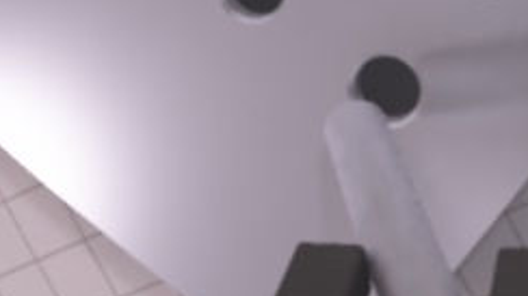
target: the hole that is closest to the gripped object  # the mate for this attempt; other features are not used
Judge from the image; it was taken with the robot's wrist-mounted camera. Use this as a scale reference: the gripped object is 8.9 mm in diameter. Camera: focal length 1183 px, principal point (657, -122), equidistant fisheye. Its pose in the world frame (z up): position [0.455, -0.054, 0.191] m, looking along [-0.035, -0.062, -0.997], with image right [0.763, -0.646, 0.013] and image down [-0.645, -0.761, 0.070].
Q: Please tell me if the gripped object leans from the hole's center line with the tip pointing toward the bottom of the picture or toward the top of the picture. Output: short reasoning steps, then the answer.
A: Tip at (355, 127)
30 mm back along its center line: (398, 243)
If it were straight, that would be at (296, 197)
The difference has a component of 51.4 px toward the bottom of the picture
At about 7.96 px/mm, that's 51.4 / 7.96 = 6.5 mm
Its rear end leans asin(6.5 / 30) = 13° that way, so its tip points toward the top of the picture
Answer: up
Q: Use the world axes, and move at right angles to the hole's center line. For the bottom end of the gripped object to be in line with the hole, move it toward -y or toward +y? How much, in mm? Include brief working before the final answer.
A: Move to the right ≈ 2.6 mm, along [0.76, -0.65, 0.00]
Move toward the bottom of the picture ≈ -3.2 mm, along [-0.65, -0.76, 0.00]
y: 2.6 × -0.65 + -3.2 × -0.76 = 0.7 mm
Answer: +y, 0.7 mm
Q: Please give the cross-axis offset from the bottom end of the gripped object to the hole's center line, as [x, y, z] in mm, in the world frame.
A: [4.0, 0.7, 0.0]
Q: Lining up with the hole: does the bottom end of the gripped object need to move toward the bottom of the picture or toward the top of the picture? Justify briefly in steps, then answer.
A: Tip at (355, 127), hole at (385, 90)
Gap along the axis ≈ 8.8 mm
Pushed straight in, it lands at (369, 110)
Its miss has a component of 20.8 px toward the bottom of the picture
Scale that way ≈ 6.59 px/mm
Offset = 20.8 / 6.59 = 3.2 mm
Answer: up
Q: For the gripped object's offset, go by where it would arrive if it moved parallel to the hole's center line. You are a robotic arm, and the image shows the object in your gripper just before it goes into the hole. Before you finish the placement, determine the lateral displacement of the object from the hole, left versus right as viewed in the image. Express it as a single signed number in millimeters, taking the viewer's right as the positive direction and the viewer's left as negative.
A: -2.6 mm
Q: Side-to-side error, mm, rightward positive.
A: -2.6 mm
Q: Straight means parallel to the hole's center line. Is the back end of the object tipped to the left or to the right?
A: right
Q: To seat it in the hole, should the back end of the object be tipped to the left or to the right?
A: left
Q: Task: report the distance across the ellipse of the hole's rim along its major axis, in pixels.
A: 70 px
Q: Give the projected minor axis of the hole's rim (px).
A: 65 px
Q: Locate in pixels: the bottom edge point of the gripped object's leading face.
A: (356, 152)
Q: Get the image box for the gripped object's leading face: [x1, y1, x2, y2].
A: [327, 101, 383, 152]
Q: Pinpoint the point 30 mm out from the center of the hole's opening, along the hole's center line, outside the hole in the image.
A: (334, 150)
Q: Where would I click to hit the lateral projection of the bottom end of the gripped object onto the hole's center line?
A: (372, 106)
